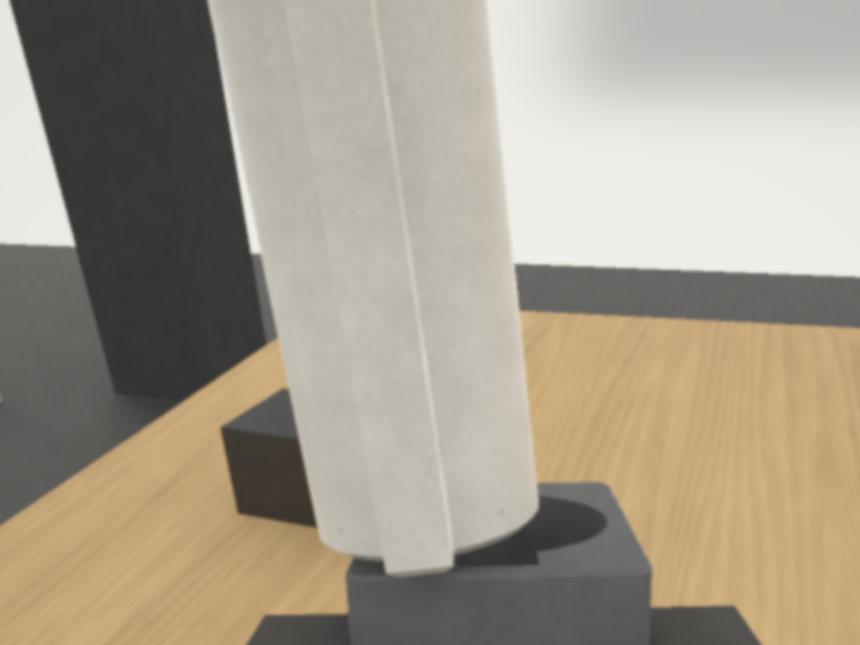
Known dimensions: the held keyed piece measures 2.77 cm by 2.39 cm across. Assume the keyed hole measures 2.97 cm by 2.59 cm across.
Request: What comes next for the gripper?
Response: Tilt the held keyed piece's rear end 6 degrees right and 3 degrees away from the camera, pivoting on its tip. Move the held keyed piece 7.6 mm right and 7.7 mm away from the camera. Then push it straight in.
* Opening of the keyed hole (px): [497, 521]
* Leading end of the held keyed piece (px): [430, 522]
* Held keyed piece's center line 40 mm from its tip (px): [366, 109]
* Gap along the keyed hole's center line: 2.2 mm
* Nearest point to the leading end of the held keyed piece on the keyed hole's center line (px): [497, 502]
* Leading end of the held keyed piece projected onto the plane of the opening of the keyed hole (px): [431, 542]
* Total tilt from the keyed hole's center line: 6 degrees
